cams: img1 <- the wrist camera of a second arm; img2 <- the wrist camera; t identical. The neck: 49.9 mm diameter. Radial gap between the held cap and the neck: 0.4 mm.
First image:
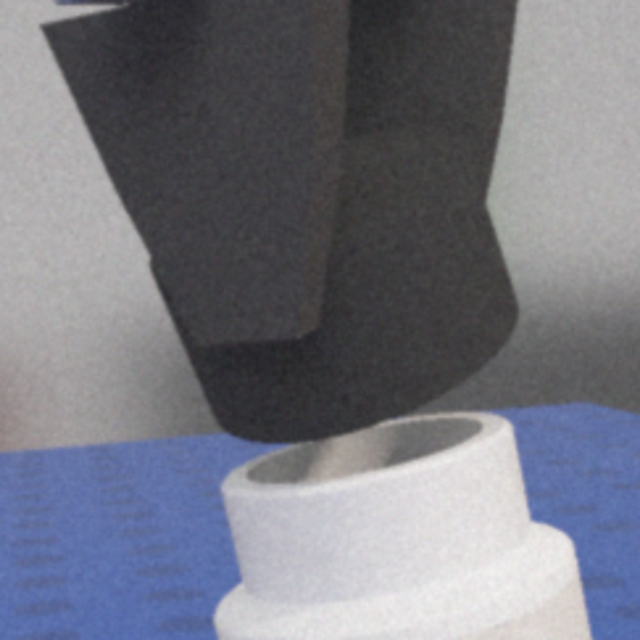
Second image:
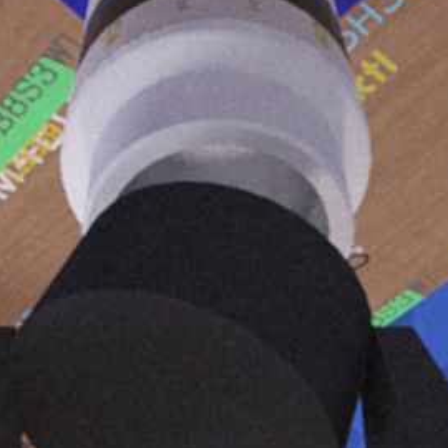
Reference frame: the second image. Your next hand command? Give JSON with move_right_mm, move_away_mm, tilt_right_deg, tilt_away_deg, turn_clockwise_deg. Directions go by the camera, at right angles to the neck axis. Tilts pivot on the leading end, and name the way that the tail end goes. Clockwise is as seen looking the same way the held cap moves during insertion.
{"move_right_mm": 0.2, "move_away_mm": -3.5, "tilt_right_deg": 18, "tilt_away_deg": 1, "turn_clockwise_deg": 0}
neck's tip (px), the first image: [363, 449]
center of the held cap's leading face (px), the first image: [363, 356]
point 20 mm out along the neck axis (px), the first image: [339, 333]
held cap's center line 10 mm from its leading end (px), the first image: [343, 303]
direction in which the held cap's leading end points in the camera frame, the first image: [0.36, 0.82, 0.45]
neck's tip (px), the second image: [218, 239]
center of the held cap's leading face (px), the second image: [219, 310]
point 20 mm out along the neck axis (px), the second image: [220, 313]
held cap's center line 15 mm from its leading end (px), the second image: [191, 369]
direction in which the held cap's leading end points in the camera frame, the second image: [0.31, -0.58, 0.75]
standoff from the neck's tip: 15 mm
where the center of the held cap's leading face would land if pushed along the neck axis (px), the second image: [217, 254]
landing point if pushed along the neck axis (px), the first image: [382, 447]

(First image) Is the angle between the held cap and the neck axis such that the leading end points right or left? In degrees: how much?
8° right
